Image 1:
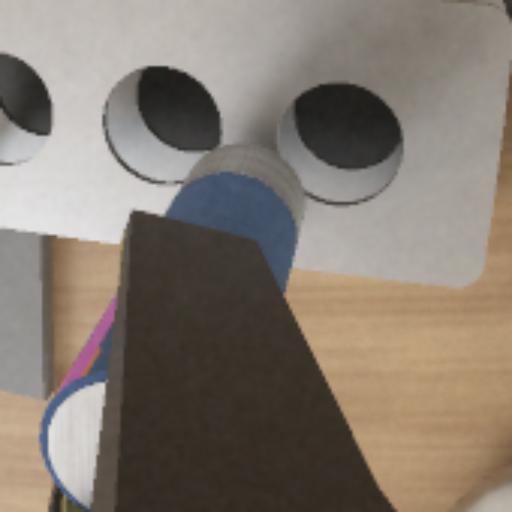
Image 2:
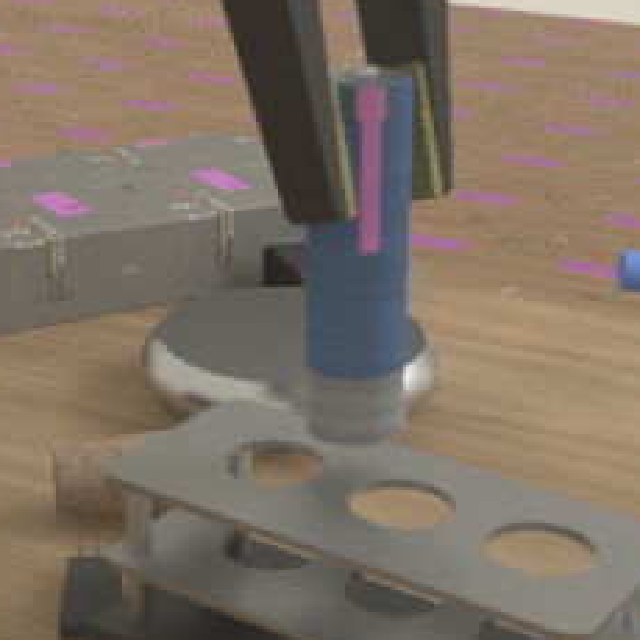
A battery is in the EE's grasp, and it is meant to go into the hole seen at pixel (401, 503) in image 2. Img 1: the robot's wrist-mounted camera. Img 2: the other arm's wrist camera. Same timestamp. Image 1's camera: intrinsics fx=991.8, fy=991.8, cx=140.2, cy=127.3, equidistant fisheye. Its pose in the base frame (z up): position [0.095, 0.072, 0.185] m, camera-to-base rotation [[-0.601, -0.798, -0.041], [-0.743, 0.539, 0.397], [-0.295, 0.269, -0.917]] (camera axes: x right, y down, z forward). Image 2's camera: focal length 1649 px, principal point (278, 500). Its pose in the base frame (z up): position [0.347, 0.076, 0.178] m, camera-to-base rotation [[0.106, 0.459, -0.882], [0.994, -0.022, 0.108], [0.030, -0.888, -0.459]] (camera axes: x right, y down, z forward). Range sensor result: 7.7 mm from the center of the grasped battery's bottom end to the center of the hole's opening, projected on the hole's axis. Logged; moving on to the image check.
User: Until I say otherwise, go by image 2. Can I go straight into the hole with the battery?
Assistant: Not yet. Swing the battery's back end 2° right and 2° to the near side, pivoting on its tip. Move the battery 9.4 mm right and 14.2 mm to the near side. Then push it straight in.
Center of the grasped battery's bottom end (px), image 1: (244, 201)
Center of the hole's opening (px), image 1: (161, 126)
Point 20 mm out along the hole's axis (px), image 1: (121, 165)
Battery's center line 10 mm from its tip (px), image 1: (233, 227)
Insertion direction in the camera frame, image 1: [0.29, -0.27, 0.92]
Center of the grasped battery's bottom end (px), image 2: (354, 428)
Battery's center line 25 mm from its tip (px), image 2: (356, 300)
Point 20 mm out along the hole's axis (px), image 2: (408, 401)
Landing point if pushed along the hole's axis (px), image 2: (352, 465)
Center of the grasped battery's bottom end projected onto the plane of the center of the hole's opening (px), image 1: (253, 184)
